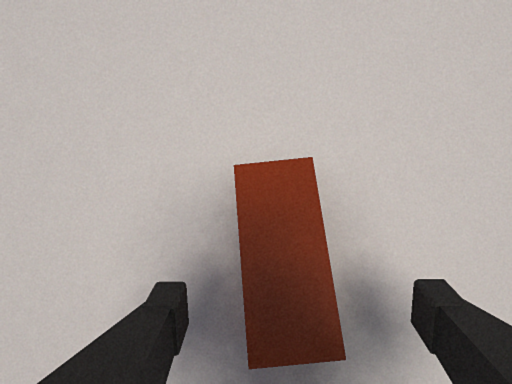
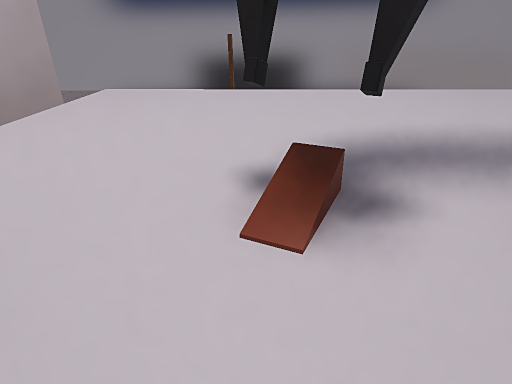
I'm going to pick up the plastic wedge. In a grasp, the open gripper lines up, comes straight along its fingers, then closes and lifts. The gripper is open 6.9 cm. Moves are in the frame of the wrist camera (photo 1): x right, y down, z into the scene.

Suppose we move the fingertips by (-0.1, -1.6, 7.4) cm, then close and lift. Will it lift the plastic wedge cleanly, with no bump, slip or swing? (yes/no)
yes
